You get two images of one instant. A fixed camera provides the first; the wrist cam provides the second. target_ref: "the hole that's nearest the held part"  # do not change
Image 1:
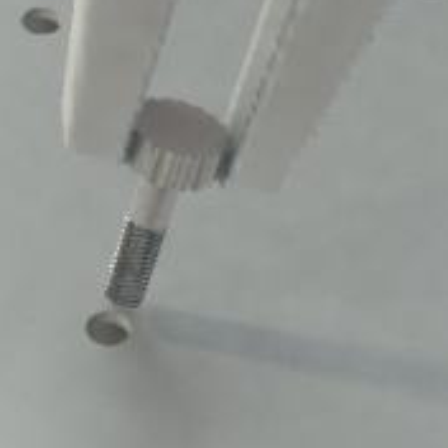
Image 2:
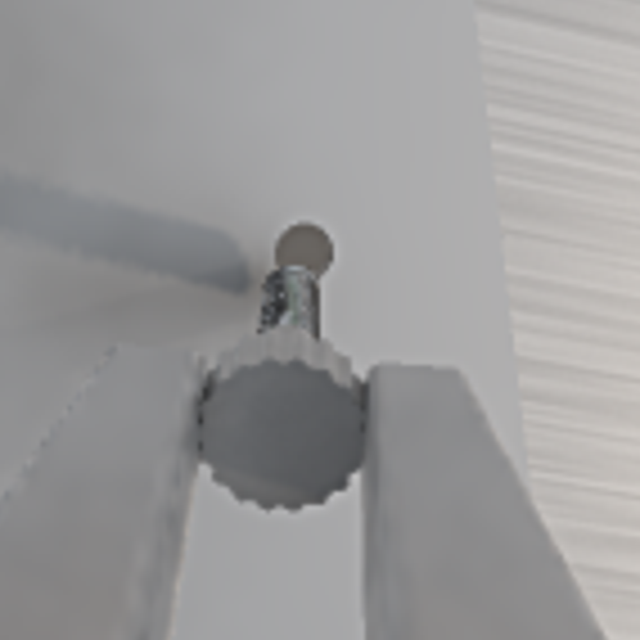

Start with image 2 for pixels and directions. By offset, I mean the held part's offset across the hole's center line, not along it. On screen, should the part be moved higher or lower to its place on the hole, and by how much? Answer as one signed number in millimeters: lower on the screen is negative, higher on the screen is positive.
+3 mm
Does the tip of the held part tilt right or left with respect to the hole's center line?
Right
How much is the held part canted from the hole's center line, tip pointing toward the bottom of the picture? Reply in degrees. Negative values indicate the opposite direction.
-13
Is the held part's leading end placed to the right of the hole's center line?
No
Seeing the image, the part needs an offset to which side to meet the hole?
The right
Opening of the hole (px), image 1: (108, 328)
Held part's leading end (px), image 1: (121, 297)
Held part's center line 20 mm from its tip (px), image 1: (169, 158)
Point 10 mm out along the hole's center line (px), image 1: (110, 272)
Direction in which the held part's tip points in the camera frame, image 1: [-0.26, 0.82, 0.52]
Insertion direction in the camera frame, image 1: [-0.02, 0.69, 0.72]
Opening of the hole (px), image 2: (304, 253)
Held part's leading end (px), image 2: (292, 290)
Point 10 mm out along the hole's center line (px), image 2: (333, 275)
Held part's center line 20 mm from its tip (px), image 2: (284, 405)
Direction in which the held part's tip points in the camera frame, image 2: [0.07, -0.27, 0.96]
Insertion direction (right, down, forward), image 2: [-0.18, -0.04, 0.98]
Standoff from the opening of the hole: 2 mm
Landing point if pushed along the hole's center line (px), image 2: (285, 285)
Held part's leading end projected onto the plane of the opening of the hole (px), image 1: (121, 310)
